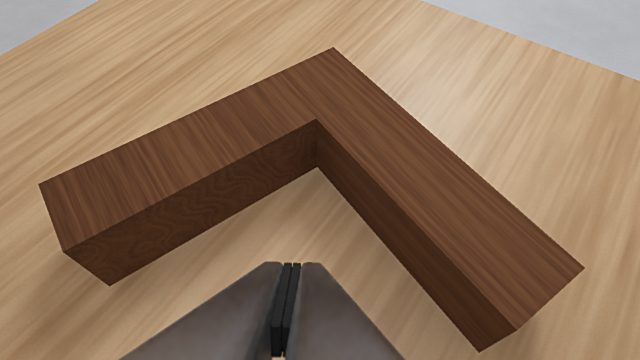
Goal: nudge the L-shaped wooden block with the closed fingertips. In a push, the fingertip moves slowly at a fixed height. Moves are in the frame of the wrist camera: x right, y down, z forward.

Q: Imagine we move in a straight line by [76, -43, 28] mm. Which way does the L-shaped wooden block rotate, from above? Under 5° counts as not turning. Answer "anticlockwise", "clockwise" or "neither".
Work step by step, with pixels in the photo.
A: The push goes from [292, 275] to [501, 142].
In the photo, it goes mostly right.
The center of mass is at [309, 177]. Projected to the push's height, it's at [309, 161].
The push's line passes below the center of mass.
Pushing right, below the center of mass, turns it counterclockwise.
Answer: anticlockwise
